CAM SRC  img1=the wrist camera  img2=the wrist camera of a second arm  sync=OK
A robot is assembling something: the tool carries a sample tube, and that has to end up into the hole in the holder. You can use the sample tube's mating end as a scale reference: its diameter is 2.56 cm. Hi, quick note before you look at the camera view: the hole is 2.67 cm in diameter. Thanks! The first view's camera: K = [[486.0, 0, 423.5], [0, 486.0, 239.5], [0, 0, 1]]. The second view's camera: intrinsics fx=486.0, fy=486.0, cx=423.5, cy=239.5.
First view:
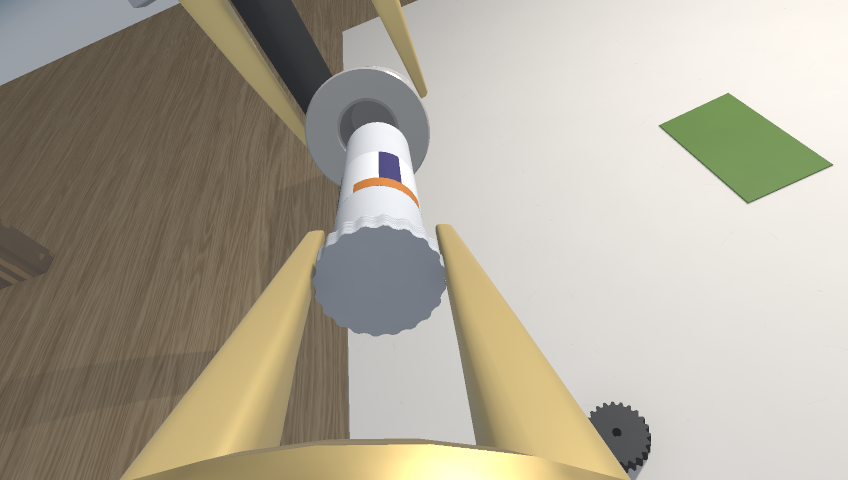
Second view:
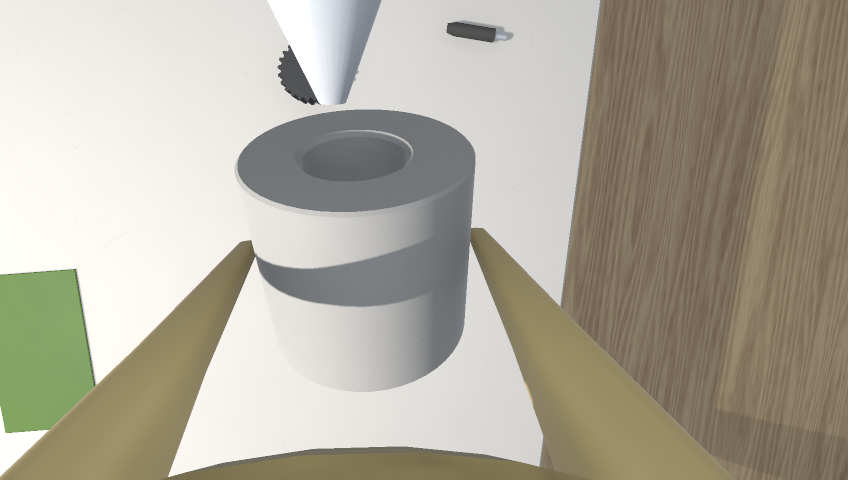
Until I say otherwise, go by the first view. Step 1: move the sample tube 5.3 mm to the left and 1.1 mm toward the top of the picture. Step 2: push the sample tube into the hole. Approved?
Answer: No. Swing the sample tube's rear end 3° to the left and 9° toward the top of the picture, pivoting on its leading end. Then make that move, and guide it straight in.
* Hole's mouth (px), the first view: (367, 130)
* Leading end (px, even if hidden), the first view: (377, 136)
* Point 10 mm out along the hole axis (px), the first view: (366, 133)
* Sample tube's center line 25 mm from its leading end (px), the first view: (378, 154)
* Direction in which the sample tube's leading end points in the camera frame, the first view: [-0.09, -0.49, 0.87]
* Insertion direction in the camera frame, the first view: [-0.03, -0.34, 0.94]
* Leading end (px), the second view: (332, 102)
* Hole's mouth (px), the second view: (354, 153)
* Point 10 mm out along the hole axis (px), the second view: (350, 114)
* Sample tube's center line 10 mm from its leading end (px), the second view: (329, 58)
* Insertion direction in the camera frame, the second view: [0.00, 0.81, 0.58]
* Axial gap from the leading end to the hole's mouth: 11.8 mm
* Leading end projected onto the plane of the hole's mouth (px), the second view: (337, 147)
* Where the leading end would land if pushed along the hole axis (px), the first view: (379, 132)
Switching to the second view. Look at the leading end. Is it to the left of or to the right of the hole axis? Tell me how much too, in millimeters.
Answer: 3.9 mm left
